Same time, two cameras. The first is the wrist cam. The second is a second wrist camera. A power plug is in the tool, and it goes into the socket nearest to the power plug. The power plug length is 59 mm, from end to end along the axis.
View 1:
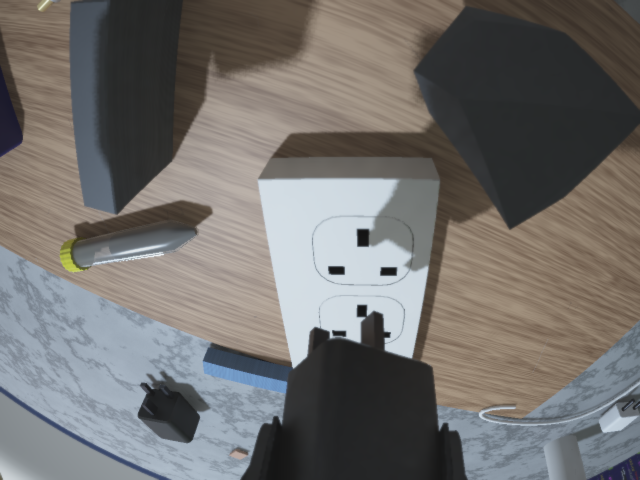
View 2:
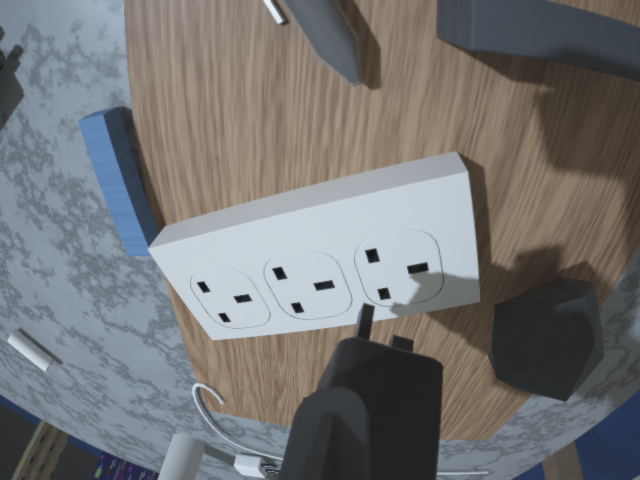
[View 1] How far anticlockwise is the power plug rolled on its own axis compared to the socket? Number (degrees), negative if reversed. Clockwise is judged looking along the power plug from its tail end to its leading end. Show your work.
Across its leading end, its midline runs from (324,315) to (392,337)
Matched to the socket, that would run from (320,327) to (399,326)
So it's rolled about 32° clockwise
Answer: -32
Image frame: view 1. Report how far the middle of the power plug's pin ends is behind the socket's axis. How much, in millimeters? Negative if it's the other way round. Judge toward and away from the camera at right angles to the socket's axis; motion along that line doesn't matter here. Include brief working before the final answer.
View 1: leading end at (360,327), socket at (362,253)
View 2: leading end at (382,333), socket at (400,271)
Let g be the gap along the axis, d the offset away from view 1's camera, and s the offset to the right in view 1
s ≈ 0.1 mm
In view 1 it looks 26.1 mm out along the axis: 0.61 g + 0.79 d = 26.1
In view 2 it looks -8.1 mm across the axis (right is positive): -0.99 d + 0.11 s = -8.1
Solving: g = 32.2 mm, d = 8.2 mm
Answer: 8.2
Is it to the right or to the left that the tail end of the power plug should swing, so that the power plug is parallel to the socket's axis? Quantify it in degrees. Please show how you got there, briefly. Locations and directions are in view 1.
Leading end at (360,327)
50 mm back along its center line: (357,468)
If it were straight, that would be at (351,463)
The difference has a component of 7.5 px to the right
At about 3.62 px/mm, that's 7.5 / 3.62 = 2.1 mm
Its tail end leans asin(2.1 / 50) = 2° that way, so its leading end points to the left
Answer: Left, 2 degrees
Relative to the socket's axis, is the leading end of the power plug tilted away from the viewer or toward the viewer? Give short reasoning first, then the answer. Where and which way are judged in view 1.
If it were straight, the power plug would be seen about 49° from end-on
It's seen about 57° from end-on
Its tail end leans 57 - 49 = 8° away from the viewer, so its leading end points toward the viewer
Answer: Toward
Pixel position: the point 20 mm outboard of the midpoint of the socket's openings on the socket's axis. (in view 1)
(361,286)
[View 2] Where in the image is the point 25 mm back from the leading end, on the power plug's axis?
(372,395)
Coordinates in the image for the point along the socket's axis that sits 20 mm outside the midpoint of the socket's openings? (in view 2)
(403,305)
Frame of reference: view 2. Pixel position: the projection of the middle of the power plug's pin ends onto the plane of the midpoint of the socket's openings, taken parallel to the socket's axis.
(381,275)
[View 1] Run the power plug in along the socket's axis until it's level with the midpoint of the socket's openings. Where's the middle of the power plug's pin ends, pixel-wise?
(362,268)
